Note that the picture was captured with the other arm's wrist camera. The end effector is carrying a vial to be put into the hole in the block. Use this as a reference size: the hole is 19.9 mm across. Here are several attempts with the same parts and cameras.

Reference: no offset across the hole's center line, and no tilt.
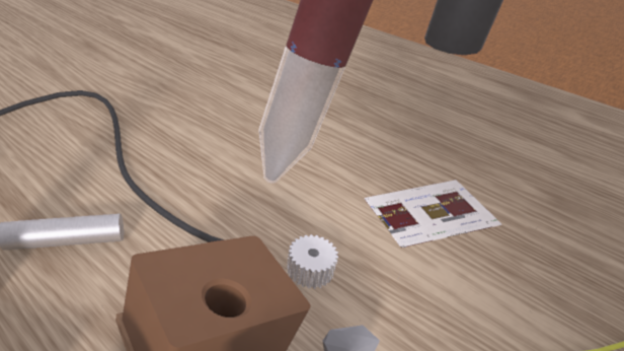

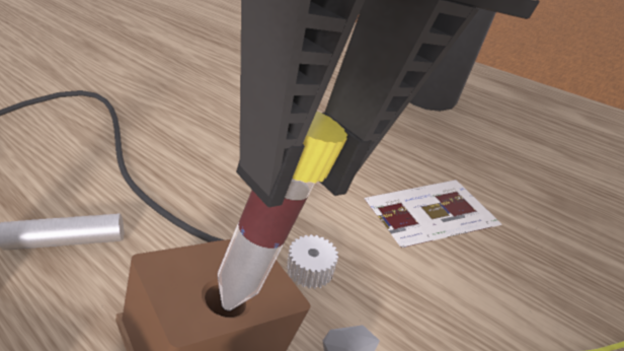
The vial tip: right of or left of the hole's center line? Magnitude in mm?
right, 1.6 mm
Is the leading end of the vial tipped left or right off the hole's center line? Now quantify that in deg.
left, 3 deg
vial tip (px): [227, 305]
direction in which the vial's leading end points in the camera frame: [-0.30, 0.75, 0.59]
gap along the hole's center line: 0.7 mm

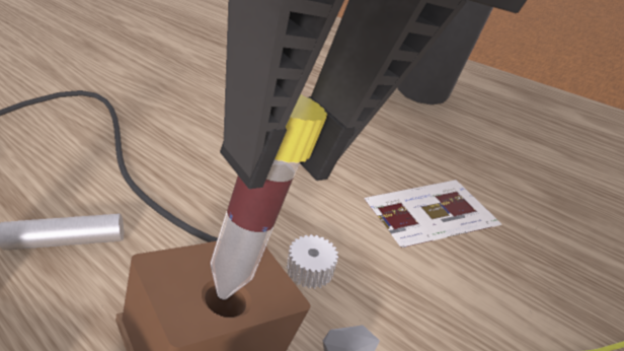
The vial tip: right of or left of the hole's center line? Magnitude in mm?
left, 2.1 mm
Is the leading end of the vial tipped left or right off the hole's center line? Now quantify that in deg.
0 deg
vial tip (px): [222, 294]
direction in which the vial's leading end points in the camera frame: [-0.26, 0.77, 0.59]
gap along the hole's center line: 2.9 mm

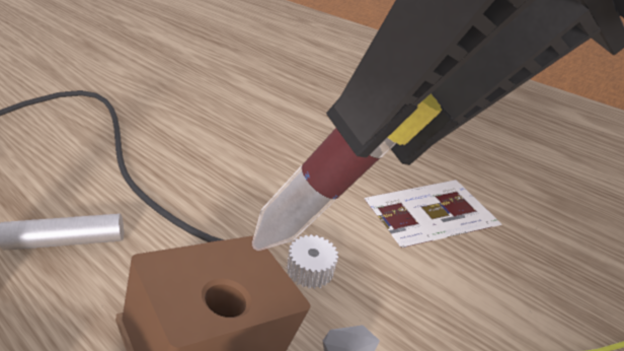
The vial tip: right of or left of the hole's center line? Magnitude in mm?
right, 4.4 mm
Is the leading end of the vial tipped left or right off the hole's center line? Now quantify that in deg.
left, 18 deg
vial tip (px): [256, 246]
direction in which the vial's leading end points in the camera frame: [-0.53, 0.60, 0.60]
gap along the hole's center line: 21.9 mm

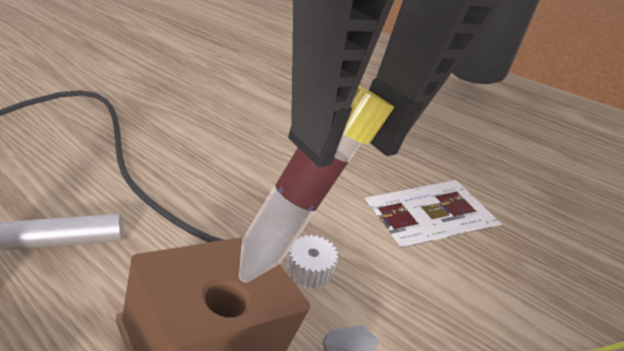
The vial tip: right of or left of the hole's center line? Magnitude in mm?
right, 4.2 mm
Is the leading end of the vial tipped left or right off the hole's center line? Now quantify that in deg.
left, 10 deg
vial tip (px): [243, 278]
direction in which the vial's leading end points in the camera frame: [-0.45, 0.78, 0.43]
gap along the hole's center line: 11.8 mm
